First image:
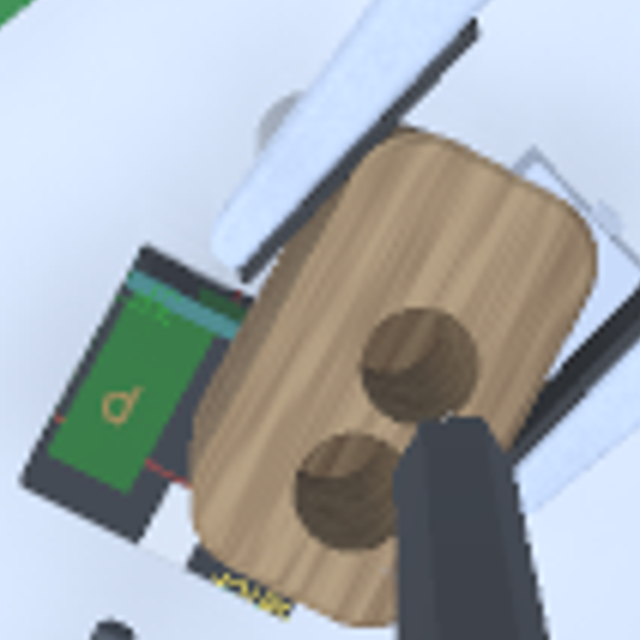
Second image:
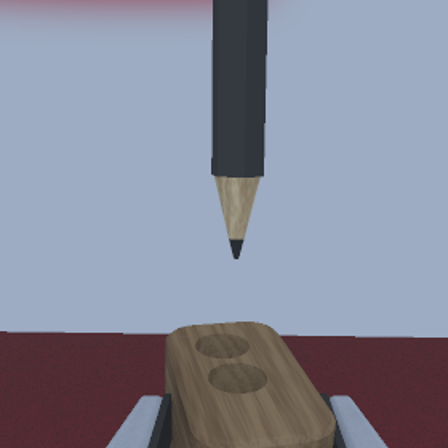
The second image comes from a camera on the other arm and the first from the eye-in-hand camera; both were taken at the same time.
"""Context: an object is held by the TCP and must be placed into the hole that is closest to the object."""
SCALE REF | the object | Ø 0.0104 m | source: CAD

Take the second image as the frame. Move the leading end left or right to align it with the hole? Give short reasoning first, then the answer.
Leading end at x=236, y=258, hole at x=237, y=377
Gap along the axis ≈ 26.0 mm
Pushed straight in, it lands at x=231, y=375
Its miss has a component of 6.0 px left
Scale that way ≈ 4.78 px/mm
Offset = 6.0 / 4.78 = 1.3 mm
Answer: Right
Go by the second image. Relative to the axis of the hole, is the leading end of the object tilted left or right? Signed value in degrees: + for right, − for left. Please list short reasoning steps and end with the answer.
Leading end at x=236, y=258
30 mm back along its center line: x=238, y=101
If it were straight, that would be at x=242, y=101
The difference has a component of 3.8 px left
At about 5.44 px/mm, that's 3.8 / 5.44 = 0.7 mm
Its rear end leans asin(0.7 / 30) = 1° that way, so its leading end points right
Answer: 1
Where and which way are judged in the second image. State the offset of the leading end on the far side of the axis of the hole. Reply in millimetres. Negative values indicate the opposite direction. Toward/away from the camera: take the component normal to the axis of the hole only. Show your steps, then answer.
Leading end at x=236, y=258, hole at x=237, y=377
Gap along the axis ≈ 26.0 mm
Pushed straight in, it lands at x=231, y=375
Its miss has a component of 2.2 px away from the camera
Scale that way ≈ 2.42 px/mm
Offset = 2.2 / 2.42 = 0.9 mm
Answer: 0.9
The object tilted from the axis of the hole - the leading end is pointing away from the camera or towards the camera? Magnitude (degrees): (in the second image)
Towards, 7°
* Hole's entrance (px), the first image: x=420, y=367
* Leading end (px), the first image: x=448, y=419
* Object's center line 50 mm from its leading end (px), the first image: x=468, y=602
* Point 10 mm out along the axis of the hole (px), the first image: x=429, y=380
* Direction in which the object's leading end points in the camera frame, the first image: [0.00, -0.15, 0.99]
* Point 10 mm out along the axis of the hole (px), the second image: x=239, y=334
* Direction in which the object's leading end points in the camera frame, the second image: [-0.02, 0.98, 0.20]
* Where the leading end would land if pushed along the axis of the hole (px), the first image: x=423, y=381
